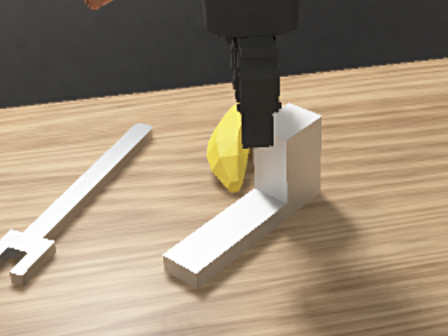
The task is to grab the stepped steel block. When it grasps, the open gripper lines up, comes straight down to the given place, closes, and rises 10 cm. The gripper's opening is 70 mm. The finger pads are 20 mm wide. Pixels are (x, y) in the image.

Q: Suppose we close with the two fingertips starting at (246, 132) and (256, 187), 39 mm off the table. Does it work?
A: No.
